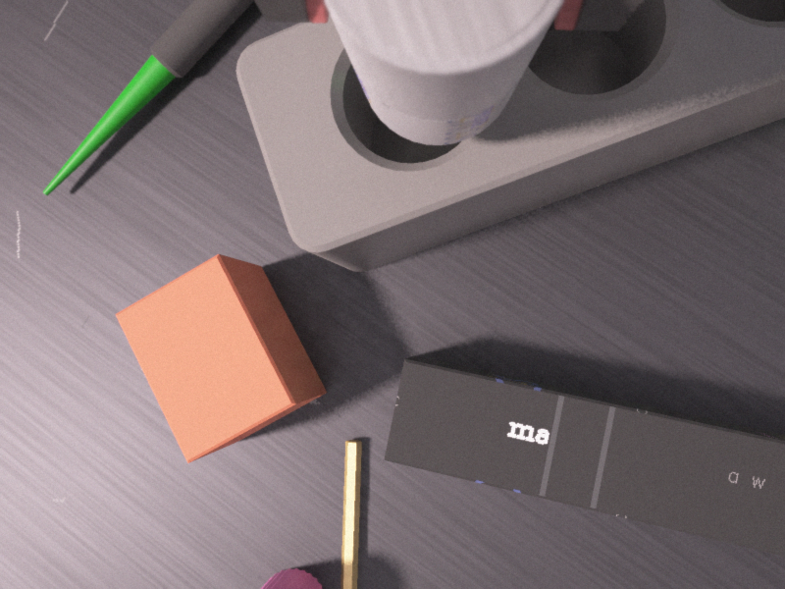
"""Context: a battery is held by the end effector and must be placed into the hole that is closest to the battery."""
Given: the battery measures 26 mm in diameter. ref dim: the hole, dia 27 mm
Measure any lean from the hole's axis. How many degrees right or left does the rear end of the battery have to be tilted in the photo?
3° left.
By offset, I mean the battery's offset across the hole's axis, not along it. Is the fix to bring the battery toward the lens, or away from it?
Away from the lens, 2 mm.
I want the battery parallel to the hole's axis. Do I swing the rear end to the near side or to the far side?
Far side
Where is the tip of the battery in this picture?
[438, 67]
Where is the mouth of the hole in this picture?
[411, 89]
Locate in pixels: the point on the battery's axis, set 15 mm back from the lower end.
[439, 40]
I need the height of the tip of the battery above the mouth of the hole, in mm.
12 mm
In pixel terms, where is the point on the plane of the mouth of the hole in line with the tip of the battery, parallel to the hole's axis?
[443, 92]
